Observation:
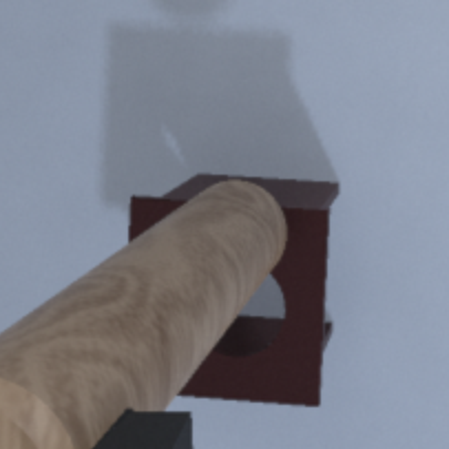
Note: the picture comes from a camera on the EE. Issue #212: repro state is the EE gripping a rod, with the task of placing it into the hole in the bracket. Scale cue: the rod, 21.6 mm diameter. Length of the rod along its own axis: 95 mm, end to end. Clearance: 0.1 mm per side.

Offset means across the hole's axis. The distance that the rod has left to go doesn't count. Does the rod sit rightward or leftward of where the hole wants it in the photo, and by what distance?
Rightward, 3.6 mm

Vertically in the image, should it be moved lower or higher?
Lower
